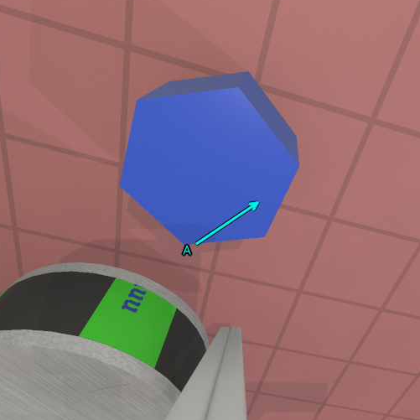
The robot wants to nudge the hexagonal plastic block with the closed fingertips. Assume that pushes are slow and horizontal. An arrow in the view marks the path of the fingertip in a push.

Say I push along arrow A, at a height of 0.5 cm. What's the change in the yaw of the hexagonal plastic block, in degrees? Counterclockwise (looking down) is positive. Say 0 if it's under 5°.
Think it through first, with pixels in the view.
The push goes from (196, 243) to (257, 202).
In the view, it goes mostly right.
The center of mass is at (216, 158). Projected to the push's height, it's at (219, 150).
The push's line passes below the center of mass.
Pushing right, below the center of mass, turns it counterclockwise.
Answer: 29
